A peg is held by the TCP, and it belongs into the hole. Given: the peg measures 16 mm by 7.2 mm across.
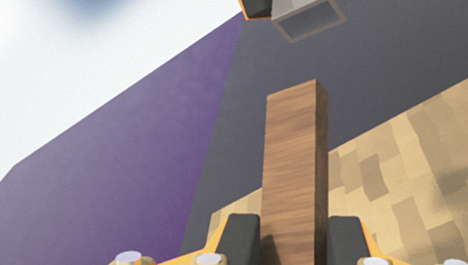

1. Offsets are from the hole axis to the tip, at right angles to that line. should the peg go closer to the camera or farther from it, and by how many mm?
closer to the camera, 2.1 mm

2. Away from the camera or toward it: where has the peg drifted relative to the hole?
Away from it

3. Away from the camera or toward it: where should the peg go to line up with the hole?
Toward it

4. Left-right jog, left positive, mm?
-2.8 mm

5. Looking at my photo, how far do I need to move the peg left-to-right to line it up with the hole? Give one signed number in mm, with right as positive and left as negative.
+2.8 mm
